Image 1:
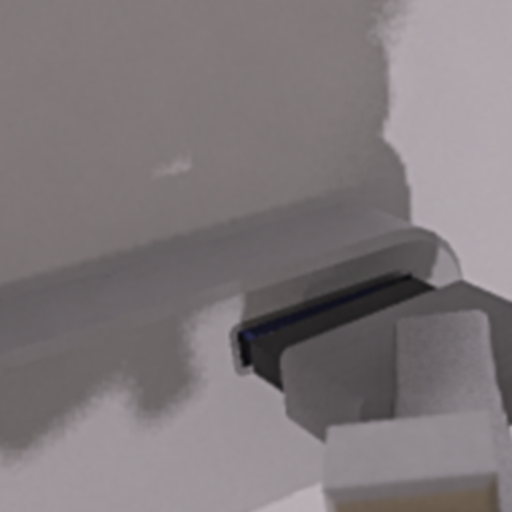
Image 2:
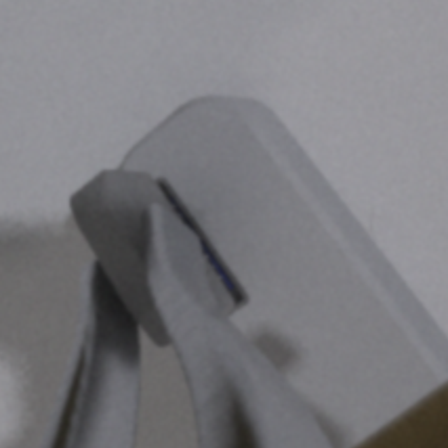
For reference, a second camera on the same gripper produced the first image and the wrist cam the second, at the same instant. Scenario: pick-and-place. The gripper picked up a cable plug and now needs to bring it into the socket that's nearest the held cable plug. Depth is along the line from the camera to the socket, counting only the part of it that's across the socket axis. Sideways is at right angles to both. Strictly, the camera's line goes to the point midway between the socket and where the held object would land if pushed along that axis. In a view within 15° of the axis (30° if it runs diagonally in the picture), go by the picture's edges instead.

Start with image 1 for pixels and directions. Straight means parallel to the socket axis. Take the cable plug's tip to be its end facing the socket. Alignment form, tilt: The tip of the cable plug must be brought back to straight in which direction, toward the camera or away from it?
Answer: The tip must be brought back 5° away from the camera.
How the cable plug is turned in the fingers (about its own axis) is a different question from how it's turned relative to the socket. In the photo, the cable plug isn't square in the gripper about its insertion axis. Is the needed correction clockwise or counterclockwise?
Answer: Counterclockwise
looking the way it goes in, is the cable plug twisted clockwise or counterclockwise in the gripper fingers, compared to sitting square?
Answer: clockwise
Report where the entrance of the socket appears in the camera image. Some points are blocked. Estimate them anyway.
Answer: (330, 318)
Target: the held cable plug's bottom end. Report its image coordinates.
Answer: (337, 322)
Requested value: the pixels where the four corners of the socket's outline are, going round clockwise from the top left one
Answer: (236, 331), (412, 272), (415, 307), (241, 369)
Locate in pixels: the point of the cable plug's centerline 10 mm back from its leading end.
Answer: (377, 344)
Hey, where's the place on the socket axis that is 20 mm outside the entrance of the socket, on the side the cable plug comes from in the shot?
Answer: (404, 359)
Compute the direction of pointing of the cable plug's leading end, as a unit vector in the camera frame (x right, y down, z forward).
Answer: [-0.62, -0.25, 0.74]
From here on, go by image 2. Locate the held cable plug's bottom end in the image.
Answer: (188, 247)
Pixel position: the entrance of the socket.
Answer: (192, 246)
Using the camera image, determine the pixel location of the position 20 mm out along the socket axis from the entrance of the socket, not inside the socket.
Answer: (155, 260)
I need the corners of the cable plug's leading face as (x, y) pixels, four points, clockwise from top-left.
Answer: (142, 197), (160, 183), (238, 301), (218, 314)
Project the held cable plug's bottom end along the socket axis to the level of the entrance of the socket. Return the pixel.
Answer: (192, 246)
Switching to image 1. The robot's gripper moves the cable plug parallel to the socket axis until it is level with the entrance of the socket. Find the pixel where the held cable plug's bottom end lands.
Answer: (330, 318)
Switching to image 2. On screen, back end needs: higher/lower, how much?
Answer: Lower, 5°
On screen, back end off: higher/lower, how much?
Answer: Higher, 5°
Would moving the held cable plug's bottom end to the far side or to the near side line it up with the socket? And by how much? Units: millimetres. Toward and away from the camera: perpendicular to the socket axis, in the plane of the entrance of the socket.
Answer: 0.0 mm
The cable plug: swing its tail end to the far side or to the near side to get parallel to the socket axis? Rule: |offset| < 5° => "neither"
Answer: neither
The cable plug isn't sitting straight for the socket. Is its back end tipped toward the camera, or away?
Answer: Toward
